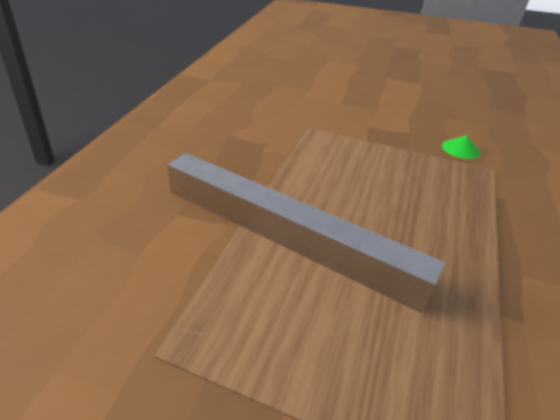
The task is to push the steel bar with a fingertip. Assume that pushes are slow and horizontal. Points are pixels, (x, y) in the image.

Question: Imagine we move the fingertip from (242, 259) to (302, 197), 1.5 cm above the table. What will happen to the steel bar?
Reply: It slides, and turns clockwise by about 15° (seen from above).
